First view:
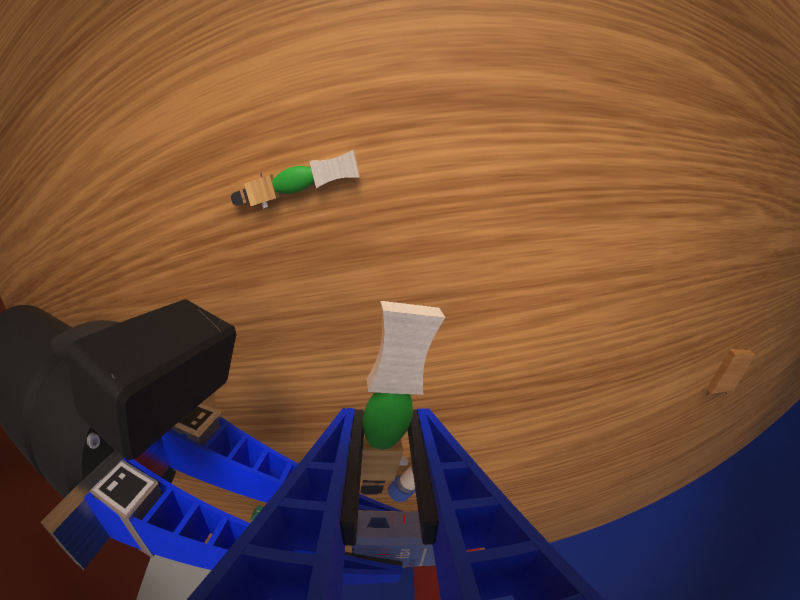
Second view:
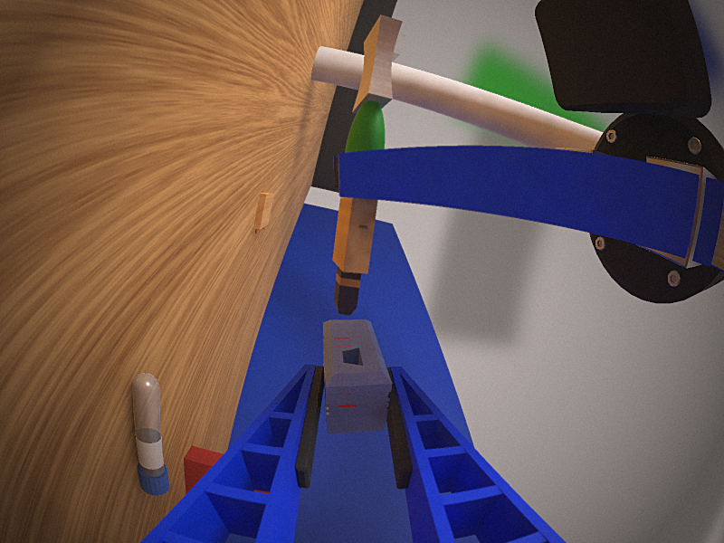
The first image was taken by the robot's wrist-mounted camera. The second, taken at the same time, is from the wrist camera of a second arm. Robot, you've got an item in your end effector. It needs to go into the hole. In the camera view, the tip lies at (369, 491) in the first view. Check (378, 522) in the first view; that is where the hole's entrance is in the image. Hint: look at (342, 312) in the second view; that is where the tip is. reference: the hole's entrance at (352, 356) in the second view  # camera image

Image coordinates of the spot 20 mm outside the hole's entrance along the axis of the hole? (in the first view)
(381, 478)
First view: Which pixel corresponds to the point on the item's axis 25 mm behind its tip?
(384, 428)
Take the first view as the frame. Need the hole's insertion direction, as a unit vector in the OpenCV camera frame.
[-0.07, 0.96, 0.27]
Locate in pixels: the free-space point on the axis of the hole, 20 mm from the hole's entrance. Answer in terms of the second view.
(356, 263)
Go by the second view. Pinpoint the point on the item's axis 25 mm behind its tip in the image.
(361, 169)
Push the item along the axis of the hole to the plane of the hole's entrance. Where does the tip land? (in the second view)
(341, 364)
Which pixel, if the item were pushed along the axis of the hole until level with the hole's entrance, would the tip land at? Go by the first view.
(368, 516)
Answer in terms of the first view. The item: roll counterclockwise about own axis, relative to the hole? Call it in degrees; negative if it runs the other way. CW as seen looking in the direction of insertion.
7
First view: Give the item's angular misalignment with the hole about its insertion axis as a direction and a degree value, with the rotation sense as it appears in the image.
anticlockwise 7 deg
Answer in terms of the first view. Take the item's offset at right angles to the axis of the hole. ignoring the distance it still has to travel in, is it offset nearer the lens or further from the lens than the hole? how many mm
further from the lens, 2.3 mm
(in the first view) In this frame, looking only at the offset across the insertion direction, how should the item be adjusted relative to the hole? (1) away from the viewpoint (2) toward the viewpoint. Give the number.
2
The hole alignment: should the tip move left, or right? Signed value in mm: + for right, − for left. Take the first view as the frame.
2.8
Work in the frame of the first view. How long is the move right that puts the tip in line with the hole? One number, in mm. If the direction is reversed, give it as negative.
2.8
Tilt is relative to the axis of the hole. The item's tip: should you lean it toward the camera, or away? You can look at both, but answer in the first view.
toward
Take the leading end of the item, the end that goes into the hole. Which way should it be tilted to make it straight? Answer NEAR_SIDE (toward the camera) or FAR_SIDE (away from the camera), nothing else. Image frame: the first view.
NEAR_SIDE
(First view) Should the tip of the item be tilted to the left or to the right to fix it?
The tip should be tilted to the right.
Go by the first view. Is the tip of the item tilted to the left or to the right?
The tip is tilted to the left.
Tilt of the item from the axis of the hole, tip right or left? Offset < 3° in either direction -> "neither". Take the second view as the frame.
Left
